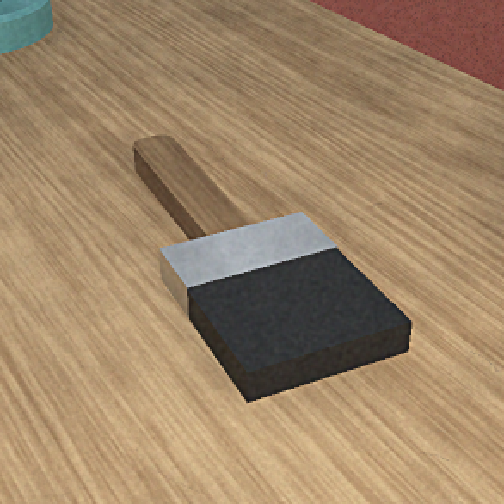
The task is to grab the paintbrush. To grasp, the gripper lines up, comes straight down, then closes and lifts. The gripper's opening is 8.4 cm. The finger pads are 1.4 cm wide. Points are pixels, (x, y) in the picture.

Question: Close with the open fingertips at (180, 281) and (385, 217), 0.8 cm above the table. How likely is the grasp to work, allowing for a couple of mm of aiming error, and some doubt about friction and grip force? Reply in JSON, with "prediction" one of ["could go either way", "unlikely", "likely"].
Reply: {"prediction": "could go either way"}
